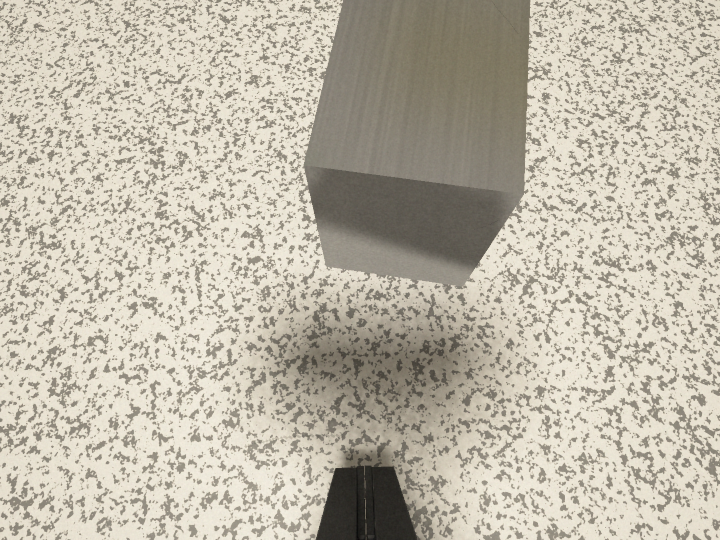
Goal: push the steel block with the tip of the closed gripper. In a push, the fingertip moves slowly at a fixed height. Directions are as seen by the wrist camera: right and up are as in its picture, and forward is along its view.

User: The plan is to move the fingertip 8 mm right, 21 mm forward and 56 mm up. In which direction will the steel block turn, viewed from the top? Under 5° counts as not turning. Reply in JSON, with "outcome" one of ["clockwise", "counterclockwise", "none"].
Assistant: {"outcome": "none"}
